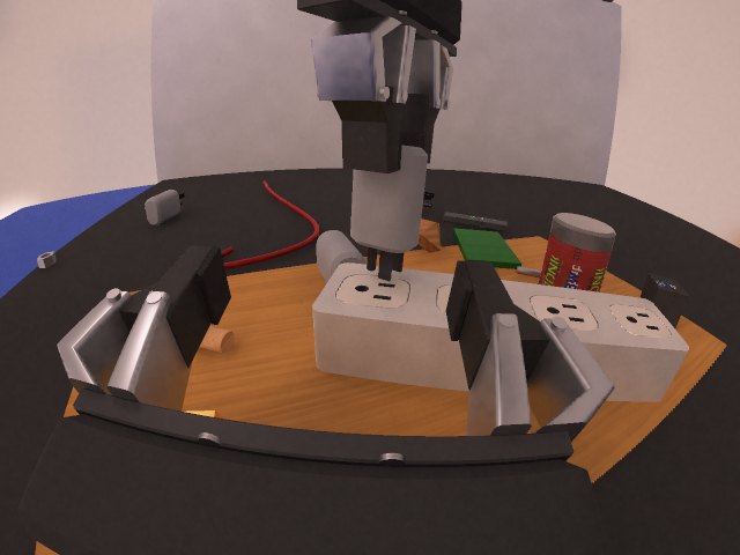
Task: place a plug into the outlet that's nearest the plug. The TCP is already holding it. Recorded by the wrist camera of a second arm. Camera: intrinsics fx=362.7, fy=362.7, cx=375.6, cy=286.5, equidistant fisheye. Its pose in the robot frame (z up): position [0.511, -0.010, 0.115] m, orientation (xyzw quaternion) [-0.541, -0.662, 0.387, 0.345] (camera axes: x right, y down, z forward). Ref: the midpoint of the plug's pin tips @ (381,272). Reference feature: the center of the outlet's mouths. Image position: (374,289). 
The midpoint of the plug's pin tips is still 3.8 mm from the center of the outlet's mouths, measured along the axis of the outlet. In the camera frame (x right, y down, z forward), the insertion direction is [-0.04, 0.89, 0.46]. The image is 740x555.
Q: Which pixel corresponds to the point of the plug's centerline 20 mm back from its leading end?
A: (384,234)
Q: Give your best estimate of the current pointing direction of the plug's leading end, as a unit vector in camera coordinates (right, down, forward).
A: [-0.07, 0.89, 0.45]
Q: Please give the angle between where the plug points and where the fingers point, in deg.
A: 1
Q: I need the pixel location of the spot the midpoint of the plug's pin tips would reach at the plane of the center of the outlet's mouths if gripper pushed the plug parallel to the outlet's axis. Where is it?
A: (380,279)
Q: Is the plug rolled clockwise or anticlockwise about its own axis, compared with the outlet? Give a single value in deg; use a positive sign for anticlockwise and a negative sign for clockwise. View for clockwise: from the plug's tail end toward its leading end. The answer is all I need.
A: -19
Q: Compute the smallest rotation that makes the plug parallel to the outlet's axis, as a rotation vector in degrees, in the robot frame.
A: [2, 1, 0]
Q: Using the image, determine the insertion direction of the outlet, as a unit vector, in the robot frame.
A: [0.00, 0.00, -1.00]
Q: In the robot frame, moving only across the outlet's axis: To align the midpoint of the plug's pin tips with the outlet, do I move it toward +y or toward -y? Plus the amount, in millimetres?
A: 1 mm -y
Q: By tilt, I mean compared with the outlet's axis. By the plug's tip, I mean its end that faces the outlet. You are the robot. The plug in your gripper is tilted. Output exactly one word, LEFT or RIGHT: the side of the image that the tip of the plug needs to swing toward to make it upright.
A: RIGHT
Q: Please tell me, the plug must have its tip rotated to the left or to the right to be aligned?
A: To the right.
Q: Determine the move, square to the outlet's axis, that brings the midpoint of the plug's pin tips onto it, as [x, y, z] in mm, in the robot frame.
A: [12.1, -1.4, 0.0]
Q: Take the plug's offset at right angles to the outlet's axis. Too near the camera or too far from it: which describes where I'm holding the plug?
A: Too far from it.
